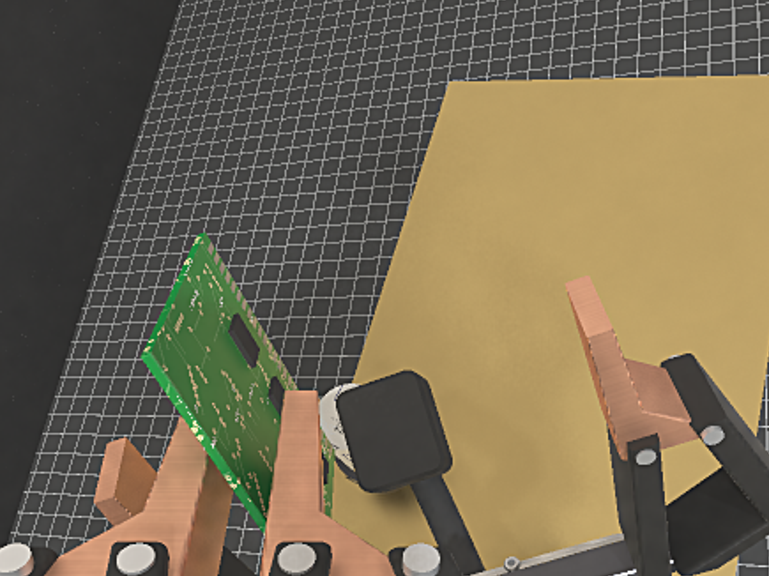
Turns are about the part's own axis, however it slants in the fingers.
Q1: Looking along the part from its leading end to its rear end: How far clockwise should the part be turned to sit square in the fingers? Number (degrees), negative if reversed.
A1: -24

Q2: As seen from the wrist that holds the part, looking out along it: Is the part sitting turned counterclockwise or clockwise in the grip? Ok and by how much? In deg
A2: counterclockwise, 24°

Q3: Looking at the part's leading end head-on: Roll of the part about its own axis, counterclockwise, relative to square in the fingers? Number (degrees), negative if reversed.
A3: -24
